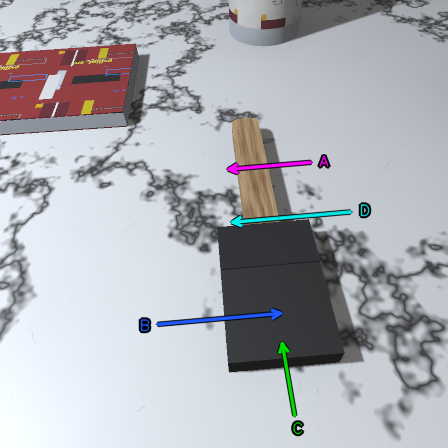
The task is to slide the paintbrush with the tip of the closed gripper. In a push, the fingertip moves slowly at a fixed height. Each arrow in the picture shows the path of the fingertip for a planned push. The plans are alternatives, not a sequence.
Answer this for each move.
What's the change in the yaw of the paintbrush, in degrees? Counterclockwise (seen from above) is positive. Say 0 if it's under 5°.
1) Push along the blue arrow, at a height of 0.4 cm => 17
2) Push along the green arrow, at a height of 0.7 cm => 0
